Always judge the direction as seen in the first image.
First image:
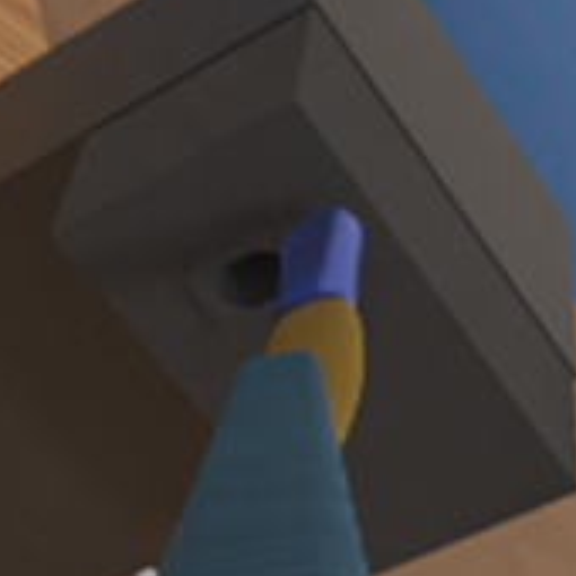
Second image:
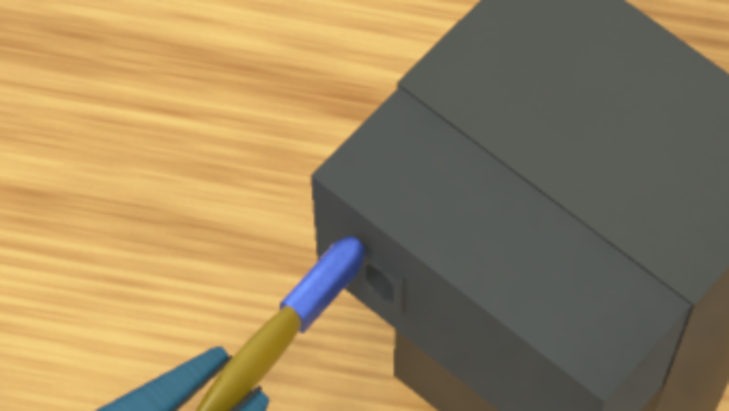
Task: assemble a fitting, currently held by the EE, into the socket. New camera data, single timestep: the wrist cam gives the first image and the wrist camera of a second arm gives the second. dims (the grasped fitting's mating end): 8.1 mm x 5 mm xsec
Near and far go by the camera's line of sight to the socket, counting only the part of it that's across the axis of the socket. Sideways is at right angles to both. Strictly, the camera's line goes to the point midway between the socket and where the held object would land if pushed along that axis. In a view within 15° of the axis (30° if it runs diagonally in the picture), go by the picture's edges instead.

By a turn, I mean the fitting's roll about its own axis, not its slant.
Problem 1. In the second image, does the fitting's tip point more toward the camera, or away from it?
Away

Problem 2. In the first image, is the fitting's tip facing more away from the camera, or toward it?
Away

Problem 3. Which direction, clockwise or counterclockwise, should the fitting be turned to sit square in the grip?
Clockwise

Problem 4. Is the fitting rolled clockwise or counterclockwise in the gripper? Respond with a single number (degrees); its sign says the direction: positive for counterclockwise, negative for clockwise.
19
